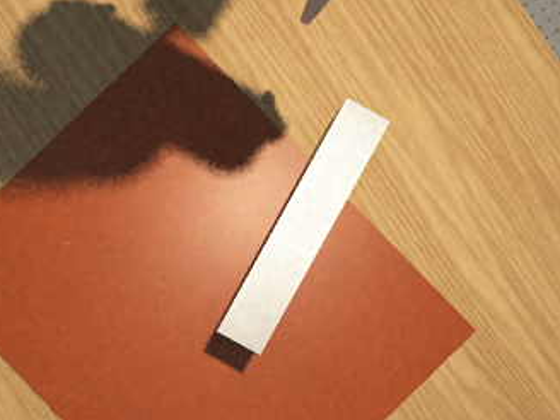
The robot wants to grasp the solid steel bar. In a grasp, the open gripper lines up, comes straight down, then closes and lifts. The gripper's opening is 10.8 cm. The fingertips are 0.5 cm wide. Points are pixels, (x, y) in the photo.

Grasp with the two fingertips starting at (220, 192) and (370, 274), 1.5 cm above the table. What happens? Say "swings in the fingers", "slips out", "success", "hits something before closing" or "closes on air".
success
